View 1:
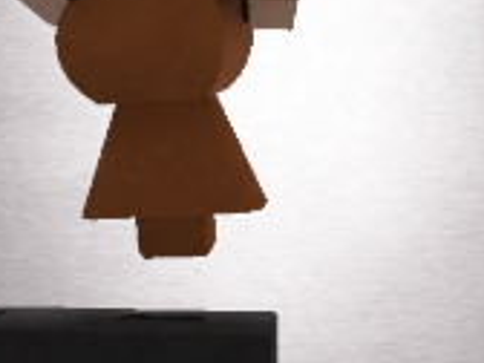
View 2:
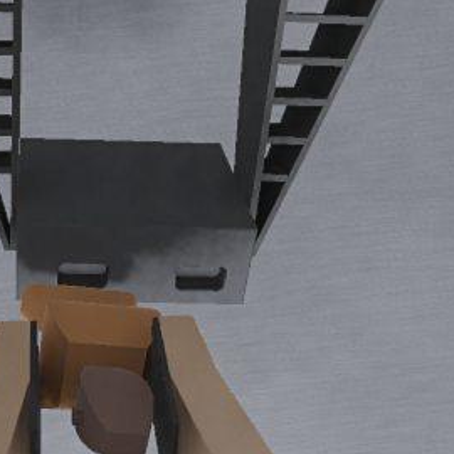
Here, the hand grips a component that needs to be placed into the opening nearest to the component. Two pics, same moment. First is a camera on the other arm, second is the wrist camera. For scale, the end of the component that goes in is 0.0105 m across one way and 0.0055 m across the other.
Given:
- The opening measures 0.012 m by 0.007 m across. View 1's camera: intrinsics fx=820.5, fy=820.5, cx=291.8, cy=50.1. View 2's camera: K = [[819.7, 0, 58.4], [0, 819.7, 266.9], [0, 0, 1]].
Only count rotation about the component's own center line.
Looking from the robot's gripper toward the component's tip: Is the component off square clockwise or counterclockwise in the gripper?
clockwise
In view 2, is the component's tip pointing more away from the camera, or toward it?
away
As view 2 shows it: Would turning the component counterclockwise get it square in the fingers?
yes
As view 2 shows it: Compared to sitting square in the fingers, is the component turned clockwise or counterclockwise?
clockwise
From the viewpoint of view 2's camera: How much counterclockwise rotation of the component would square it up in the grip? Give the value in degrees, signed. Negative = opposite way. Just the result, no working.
10
